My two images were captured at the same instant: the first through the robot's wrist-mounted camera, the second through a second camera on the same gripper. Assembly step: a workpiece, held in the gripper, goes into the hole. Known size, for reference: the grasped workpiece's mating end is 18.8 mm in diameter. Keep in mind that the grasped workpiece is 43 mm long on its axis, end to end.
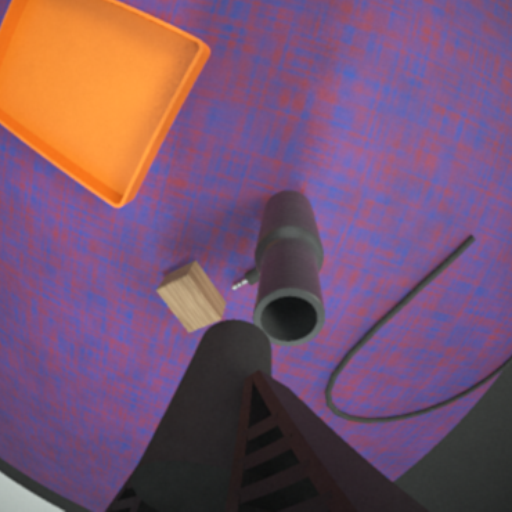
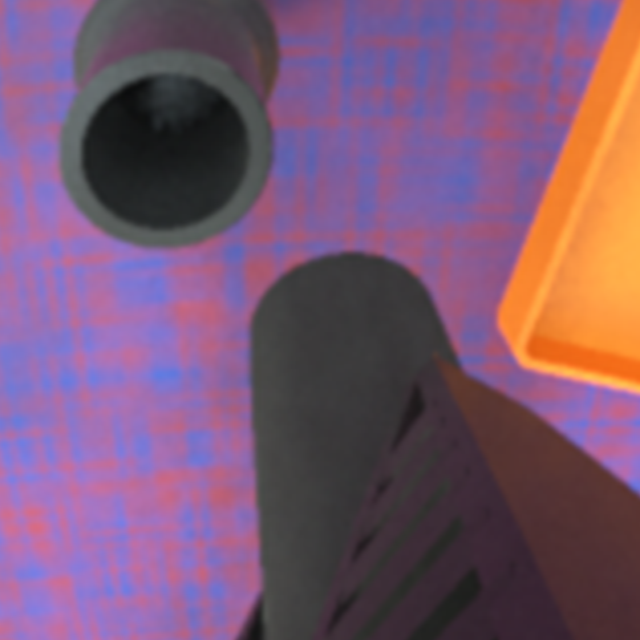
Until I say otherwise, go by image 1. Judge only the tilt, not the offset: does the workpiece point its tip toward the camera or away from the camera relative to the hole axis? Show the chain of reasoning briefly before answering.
Tip at (235, 349)
30 mm back along its center line: (214, 440)
If it were straight, that would be at (209, 451)
The difference has a component of 10.1 px toward the camera
At about 2.82 px/mm, that's 10.1 / 2.82 = 3.6 mm
Its tail end leans asin(3.6 / 30) = 7° that way, so its tip points away from the camera
Answer: away

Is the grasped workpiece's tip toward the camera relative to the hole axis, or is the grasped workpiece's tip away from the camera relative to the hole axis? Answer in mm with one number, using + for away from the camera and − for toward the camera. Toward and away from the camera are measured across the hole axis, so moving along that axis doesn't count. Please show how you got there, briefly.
Image 1: tip at (235, 349), hole at (289, 319)
Image 2: tip at (343, 332), hole at (165, 153)
Let g be the gap along the axis, d the offset away from image 1's camera, and s the offset to the right in image 1
s ≈ -14.0 mm
In image 1 it looks 7.6 mm out along the axis: 0.58 g + 0.81 d + 0.08 s = 7.6
In image 2 it looks 14.7 mm out along the axis: 0.3 g - 0.88 d + 0.38 s = 14.7
Solving: g = 31.7 mm, d = -11.9 mm
Answer: -11.9
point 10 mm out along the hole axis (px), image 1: (288, 337)
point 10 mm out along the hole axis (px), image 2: (162, 181)
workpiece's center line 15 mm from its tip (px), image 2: (368, 440)
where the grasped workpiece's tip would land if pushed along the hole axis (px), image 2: (309, 209)
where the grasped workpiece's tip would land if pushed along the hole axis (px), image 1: (250, 286)

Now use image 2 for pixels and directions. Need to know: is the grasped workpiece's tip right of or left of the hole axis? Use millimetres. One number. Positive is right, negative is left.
+15.9

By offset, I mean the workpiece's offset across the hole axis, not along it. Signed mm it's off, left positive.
-15.9 mm
